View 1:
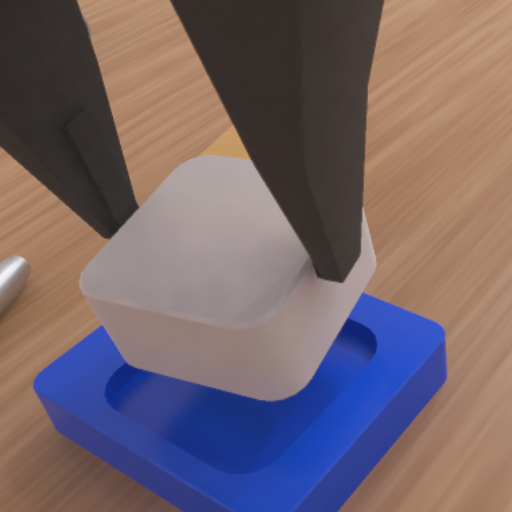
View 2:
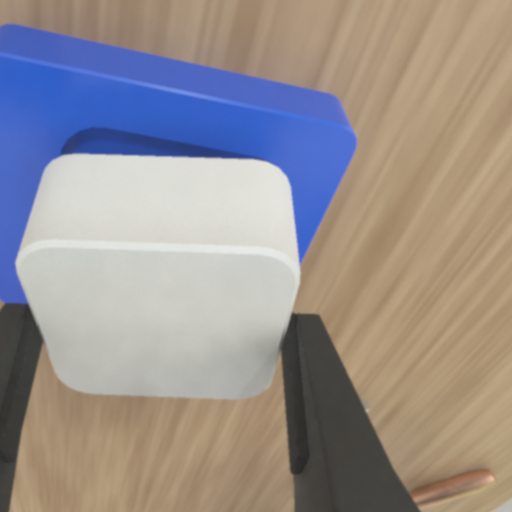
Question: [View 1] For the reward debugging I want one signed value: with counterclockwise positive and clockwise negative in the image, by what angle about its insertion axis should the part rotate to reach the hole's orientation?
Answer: -11°

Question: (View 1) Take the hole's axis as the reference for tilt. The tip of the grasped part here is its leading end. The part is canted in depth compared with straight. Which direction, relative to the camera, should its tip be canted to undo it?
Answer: Toward the camera

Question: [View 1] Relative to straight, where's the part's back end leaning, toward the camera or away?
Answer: It's leaning toward the camera.

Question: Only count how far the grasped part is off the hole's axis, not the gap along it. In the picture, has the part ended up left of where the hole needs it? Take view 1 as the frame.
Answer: No

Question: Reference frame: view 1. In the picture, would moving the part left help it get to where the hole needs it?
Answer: Yes

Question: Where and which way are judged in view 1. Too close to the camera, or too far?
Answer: Too far.

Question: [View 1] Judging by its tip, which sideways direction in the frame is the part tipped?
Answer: Right

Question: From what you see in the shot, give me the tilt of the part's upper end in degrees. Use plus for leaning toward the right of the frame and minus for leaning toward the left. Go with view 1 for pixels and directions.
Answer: -6°
